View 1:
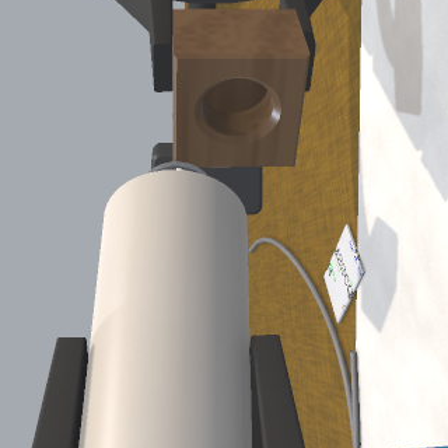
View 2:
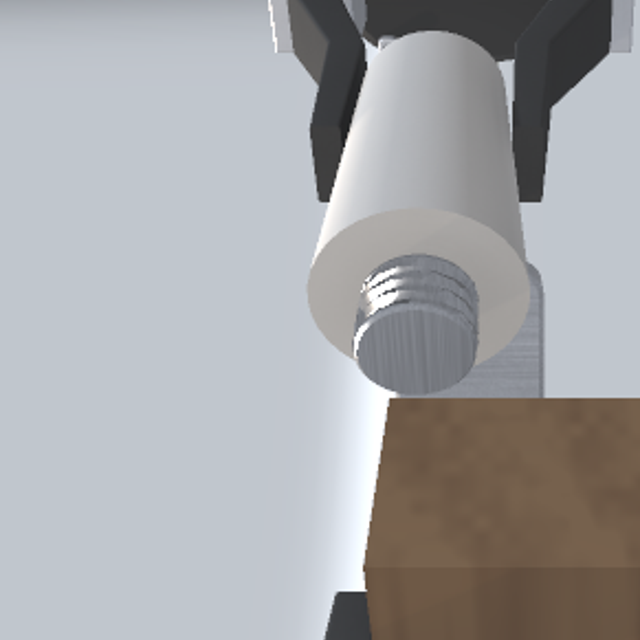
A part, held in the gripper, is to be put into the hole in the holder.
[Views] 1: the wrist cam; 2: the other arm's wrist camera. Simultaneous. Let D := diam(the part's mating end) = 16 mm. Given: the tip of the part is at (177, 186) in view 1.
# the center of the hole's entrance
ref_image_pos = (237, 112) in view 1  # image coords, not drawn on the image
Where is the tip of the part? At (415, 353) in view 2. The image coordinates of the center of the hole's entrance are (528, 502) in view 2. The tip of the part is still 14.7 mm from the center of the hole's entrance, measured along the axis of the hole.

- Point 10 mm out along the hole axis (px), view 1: (241, 140)
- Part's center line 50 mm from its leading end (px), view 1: (166, 421)
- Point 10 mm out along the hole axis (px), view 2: (528, 433)
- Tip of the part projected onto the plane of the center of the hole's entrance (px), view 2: (402, 450)
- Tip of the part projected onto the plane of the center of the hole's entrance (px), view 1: (176, 141)

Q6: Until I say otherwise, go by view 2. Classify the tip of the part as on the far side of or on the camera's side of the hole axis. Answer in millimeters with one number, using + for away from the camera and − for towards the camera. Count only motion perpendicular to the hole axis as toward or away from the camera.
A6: -7.9

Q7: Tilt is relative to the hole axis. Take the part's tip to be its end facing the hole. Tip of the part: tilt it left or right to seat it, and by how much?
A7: Left by 2°

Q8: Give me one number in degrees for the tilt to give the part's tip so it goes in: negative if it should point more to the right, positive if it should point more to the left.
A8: +2°

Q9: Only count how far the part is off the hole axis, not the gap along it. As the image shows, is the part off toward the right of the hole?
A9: No

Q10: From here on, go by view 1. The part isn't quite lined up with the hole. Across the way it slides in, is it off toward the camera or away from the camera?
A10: away

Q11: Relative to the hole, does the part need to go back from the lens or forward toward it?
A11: Forward toward the lens, 7.6 mm.
